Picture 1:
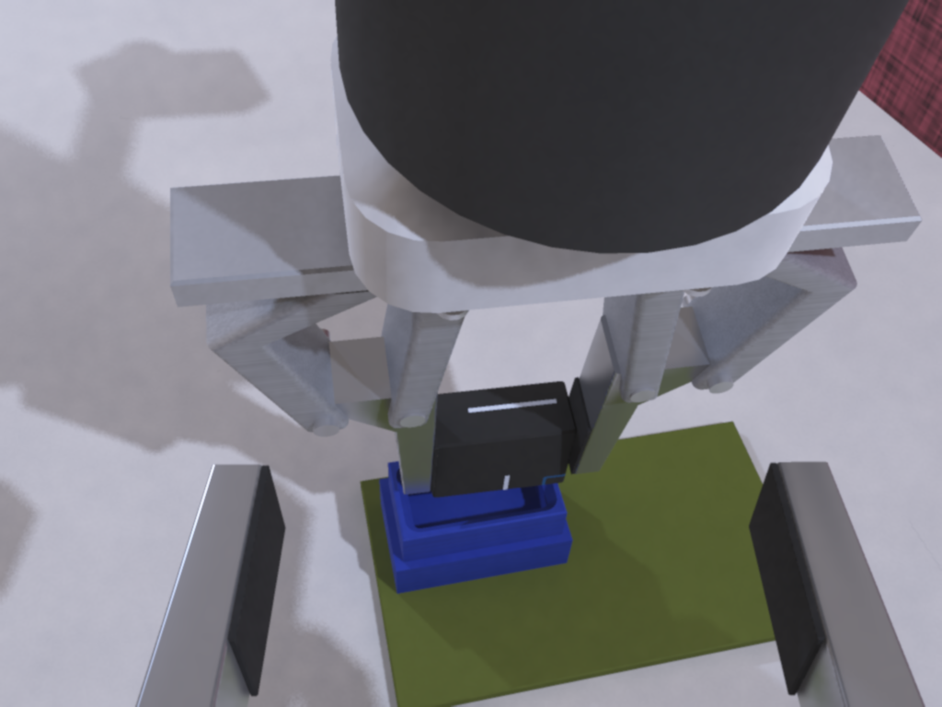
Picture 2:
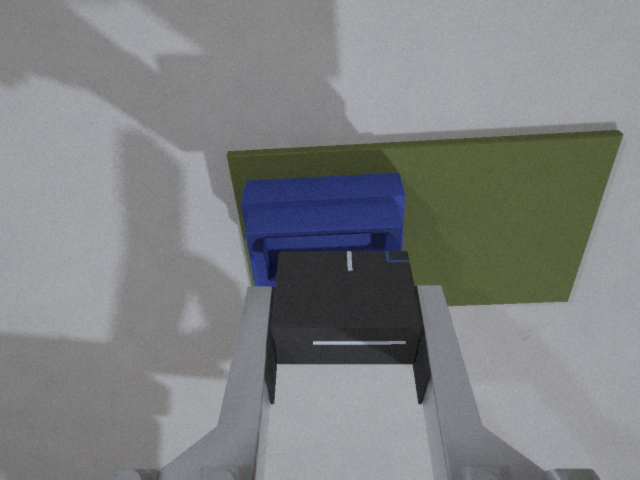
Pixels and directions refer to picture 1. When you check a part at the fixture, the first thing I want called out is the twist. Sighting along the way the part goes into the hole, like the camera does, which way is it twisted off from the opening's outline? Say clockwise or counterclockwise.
clockwise
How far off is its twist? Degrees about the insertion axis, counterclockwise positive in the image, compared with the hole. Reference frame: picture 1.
-3
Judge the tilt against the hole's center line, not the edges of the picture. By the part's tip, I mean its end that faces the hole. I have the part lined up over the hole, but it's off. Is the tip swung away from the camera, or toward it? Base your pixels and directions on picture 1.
Away from the camera.
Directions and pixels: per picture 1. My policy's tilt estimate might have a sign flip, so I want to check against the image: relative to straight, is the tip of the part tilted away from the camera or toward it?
The tip is tilted away from the camera.
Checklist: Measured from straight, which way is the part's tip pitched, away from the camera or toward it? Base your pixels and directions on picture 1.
The tip is pitched 3° away from the camera.
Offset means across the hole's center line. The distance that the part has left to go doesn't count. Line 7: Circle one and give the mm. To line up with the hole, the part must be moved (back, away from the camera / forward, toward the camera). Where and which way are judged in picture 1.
Forward, toward the camera, 3.0 mm
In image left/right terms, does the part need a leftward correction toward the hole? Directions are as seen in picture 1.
Yes
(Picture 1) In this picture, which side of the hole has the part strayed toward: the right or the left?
It has strayed toward the right.
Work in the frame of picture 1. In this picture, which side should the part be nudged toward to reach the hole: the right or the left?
It should be nudged toward the left.
